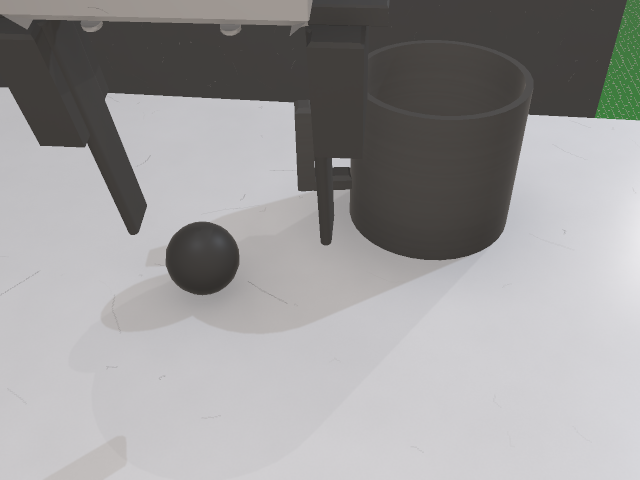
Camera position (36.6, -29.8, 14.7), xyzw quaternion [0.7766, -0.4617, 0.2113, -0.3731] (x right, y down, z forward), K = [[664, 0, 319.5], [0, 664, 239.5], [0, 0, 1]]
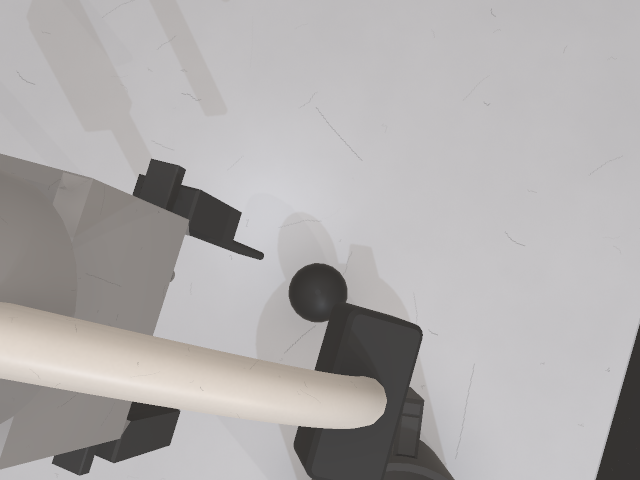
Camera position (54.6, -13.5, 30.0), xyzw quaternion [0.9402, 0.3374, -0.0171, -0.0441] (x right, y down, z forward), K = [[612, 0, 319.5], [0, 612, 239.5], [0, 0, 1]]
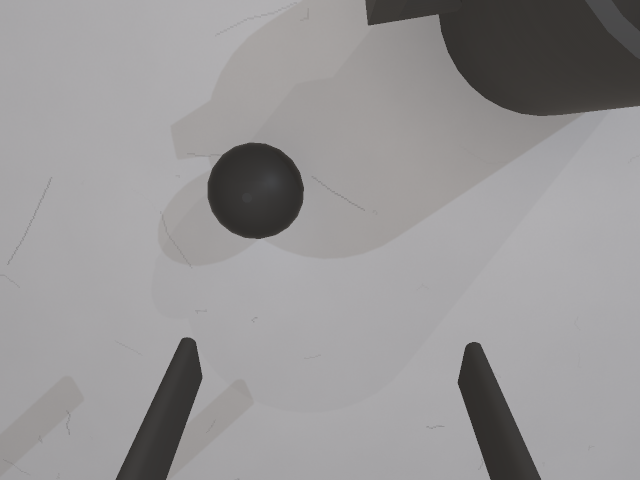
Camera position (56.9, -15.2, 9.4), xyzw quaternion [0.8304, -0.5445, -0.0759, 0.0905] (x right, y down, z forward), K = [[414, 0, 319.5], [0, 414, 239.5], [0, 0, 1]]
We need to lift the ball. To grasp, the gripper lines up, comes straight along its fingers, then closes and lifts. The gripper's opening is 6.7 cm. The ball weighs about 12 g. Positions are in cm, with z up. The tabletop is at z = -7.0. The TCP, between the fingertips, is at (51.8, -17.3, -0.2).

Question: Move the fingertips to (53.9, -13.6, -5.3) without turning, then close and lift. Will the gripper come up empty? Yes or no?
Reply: No

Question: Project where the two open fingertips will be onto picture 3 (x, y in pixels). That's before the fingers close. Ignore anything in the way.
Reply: (164, 201) and (350, 203)

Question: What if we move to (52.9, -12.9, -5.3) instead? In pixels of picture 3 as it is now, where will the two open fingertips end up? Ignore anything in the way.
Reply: (138, 218) and (322, 220)
